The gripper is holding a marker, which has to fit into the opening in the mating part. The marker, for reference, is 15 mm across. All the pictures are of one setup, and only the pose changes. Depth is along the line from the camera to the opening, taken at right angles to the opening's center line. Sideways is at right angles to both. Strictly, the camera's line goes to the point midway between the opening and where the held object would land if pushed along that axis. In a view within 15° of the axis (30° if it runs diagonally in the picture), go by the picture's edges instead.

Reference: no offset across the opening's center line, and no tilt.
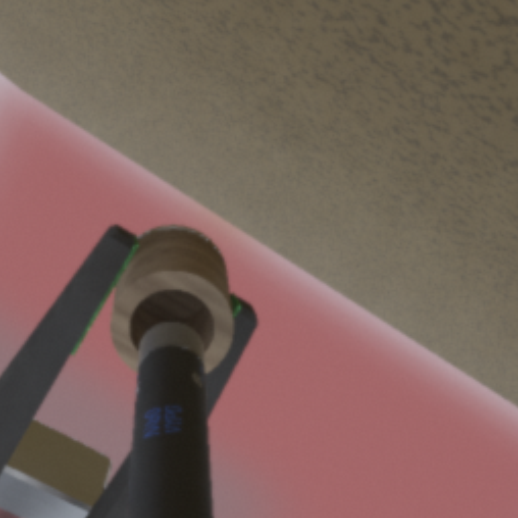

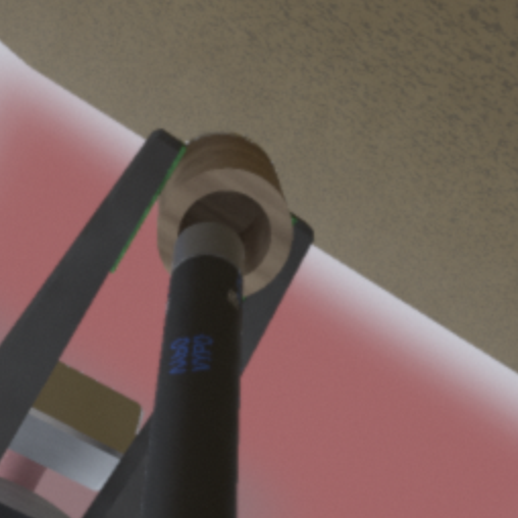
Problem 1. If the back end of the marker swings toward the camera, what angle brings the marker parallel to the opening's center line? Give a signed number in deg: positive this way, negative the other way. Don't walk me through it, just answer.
12
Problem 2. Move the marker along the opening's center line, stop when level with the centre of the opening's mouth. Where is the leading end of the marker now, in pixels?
[207, 236]

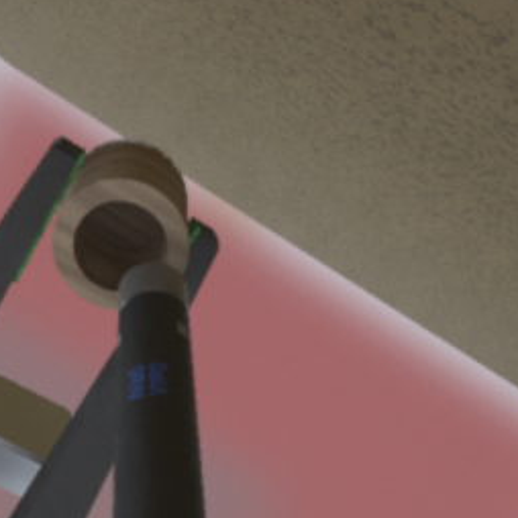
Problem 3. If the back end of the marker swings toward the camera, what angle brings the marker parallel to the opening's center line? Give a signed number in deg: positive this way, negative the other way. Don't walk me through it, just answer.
7
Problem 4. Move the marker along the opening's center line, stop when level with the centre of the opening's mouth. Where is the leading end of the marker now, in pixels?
[153, 284]

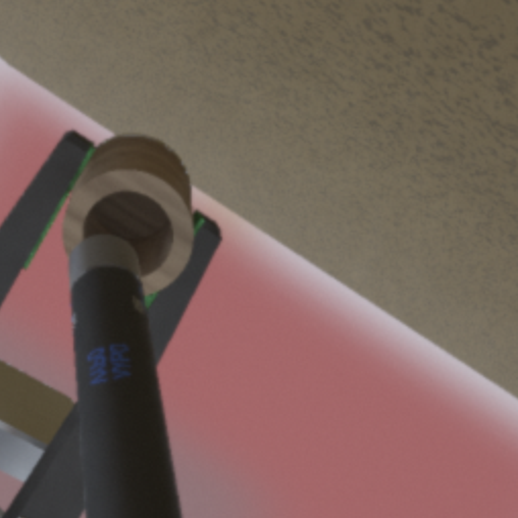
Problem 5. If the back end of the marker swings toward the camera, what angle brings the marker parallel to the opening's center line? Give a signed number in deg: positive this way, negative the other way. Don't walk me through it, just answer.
10
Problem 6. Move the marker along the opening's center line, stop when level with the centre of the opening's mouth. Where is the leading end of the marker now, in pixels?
[107, 238]

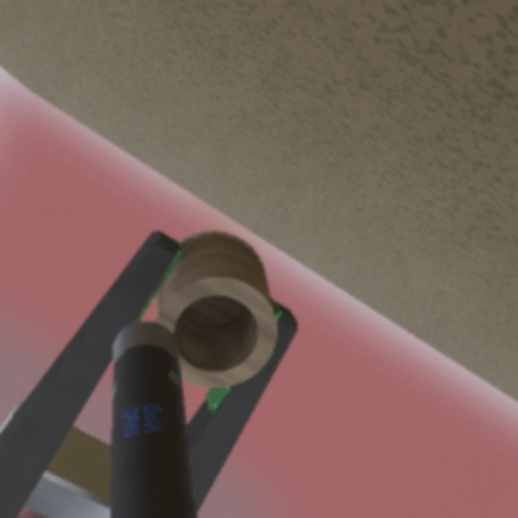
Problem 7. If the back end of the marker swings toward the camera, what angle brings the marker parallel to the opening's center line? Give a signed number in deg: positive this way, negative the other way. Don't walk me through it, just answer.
0
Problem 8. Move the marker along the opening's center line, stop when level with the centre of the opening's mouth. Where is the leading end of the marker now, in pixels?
[147, 325]

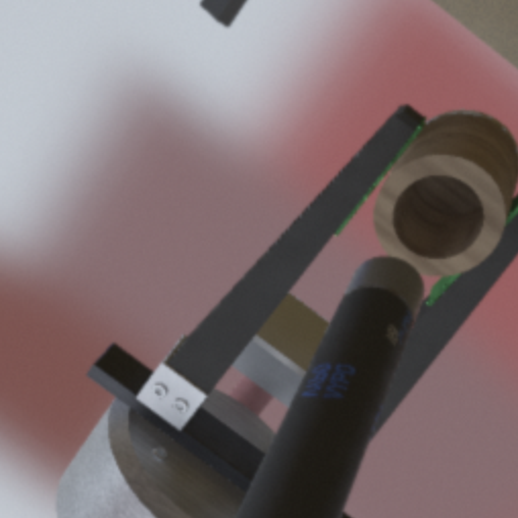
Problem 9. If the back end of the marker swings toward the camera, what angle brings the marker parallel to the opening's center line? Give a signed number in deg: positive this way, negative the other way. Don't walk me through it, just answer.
4
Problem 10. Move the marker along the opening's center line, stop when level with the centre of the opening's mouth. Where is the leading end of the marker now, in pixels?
[422, 214]

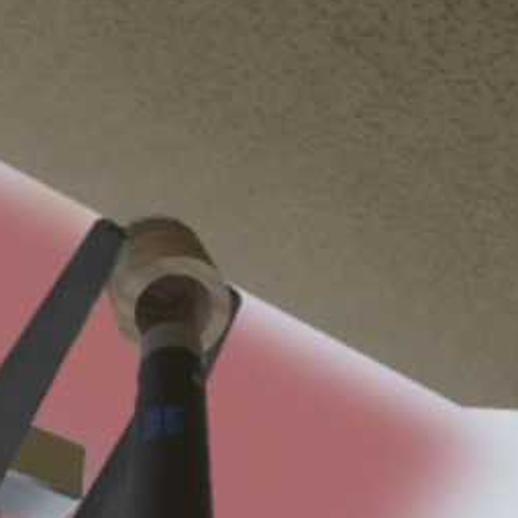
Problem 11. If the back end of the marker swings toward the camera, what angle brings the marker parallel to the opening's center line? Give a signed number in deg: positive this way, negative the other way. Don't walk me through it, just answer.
-4
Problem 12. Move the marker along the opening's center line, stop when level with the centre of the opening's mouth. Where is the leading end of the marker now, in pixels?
[153, 304]

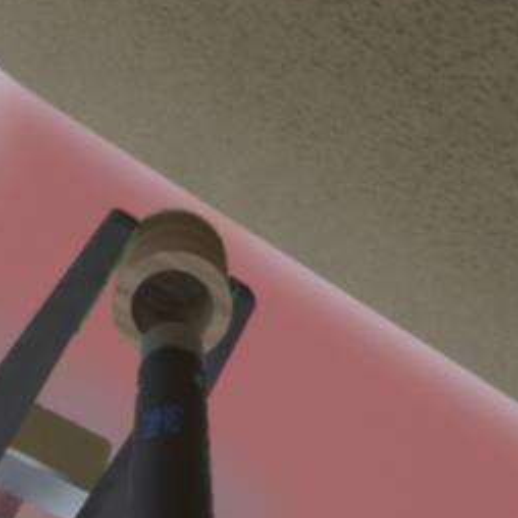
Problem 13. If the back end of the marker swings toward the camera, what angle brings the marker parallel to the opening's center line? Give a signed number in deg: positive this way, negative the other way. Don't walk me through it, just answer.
0
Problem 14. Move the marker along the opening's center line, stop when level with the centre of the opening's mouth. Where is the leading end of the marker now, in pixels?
[172, 315]
